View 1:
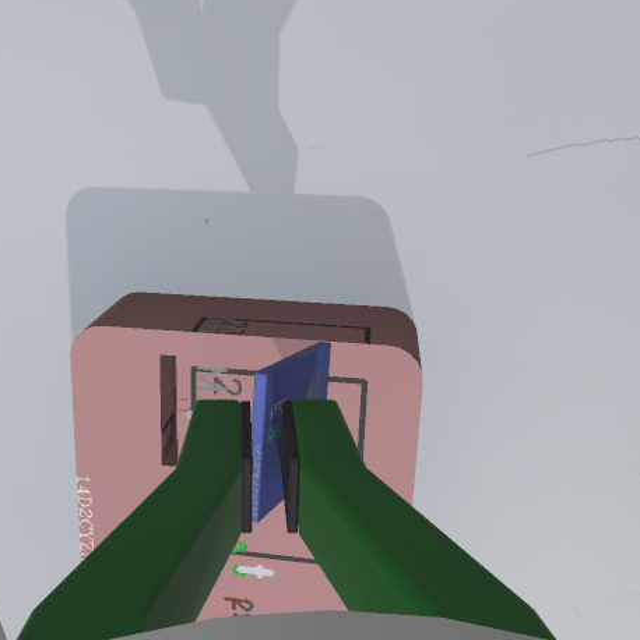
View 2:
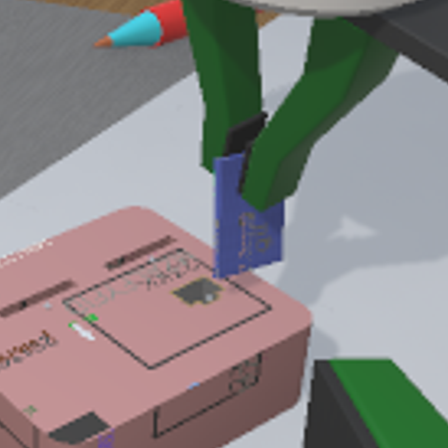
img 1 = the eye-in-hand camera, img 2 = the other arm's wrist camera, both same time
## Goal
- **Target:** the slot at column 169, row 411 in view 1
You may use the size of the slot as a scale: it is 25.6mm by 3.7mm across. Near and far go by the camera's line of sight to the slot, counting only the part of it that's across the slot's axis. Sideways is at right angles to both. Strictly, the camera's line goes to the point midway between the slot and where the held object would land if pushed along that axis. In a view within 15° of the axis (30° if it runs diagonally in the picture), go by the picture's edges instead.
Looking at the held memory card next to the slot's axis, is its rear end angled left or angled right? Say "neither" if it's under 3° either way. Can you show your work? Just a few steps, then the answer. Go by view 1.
Leading end at (321, 403)
30 mm back along its center line: (261, 445)
If it were straight, that would be at (307, 478)
The difference has a component of 55.2 px left
At about 6.43 px/mm, that's 55.2 / 6.43 = 8.6 mm
Its rear end leans asin(8.6 / 30) = 17° that way, so its leading end points right
=> Left
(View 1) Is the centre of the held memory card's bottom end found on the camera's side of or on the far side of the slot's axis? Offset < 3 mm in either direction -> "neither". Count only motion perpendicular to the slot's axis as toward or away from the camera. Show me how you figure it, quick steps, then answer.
View 1: leading end at (321, 403), slot at (169, 411)
View 2: leading end at (248, 269), slot at (140, 252)
Let g be the gap along the axis, d the offset away from view 1's camera, and s the offset to the right in view 1
s ≈ 27.5 mm
In view 1 it looks -17.0 mm out along the axis: 0.47 g + 0.87 d - 0.15 s = -17.0
In view 2 it looks -2.5 mm out along the axis: 0.83 g - 0.22 d - 0.51 s = -2.5
Solving: g = 8.7 mm, d = -19.5 mm
=> Camera's side
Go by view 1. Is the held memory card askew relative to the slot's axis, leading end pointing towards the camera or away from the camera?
Away
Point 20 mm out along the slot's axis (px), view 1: (141, 454)
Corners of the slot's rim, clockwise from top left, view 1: (159, 354), (176, 356), (178, 466), (161, 465)
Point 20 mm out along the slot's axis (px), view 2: (144, 193)
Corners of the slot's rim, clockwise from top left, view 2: (102, 264), (169, 235), (178, 240), (110, 270)
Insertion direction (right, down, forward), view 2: [0.03, 0.84, 0.54]
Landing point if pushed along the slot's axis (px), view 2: (245, 296)
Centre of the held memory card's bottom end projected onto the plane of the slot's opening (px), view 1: (325, 386)
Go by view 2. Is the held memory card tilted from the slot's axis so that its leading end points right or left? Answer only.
Right
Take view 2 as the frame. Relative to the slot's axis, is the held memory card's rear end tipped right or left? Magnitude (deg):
Left, 5°
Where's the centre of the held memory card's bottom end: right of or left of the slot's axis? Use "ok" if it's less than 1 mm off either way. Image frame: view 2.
Right
